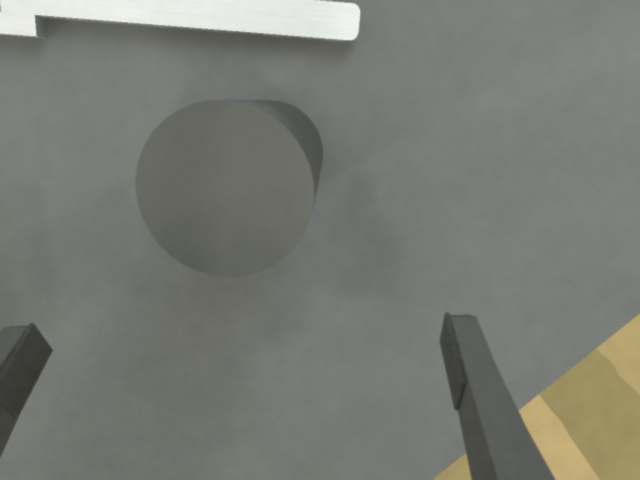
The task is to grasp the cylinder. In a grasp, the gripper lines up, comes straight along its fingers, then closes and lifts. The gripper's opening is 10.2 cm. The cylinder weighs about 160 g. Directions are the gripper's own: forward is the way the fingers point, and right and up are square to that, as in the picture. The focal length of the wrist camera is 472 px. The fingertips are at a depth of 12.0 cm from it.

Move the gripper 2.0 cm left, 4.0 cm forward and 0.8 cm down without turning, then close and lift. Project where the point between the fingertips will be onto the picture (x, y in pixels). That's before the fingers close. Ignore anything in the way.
(199, 251)

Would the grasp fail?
Yes.
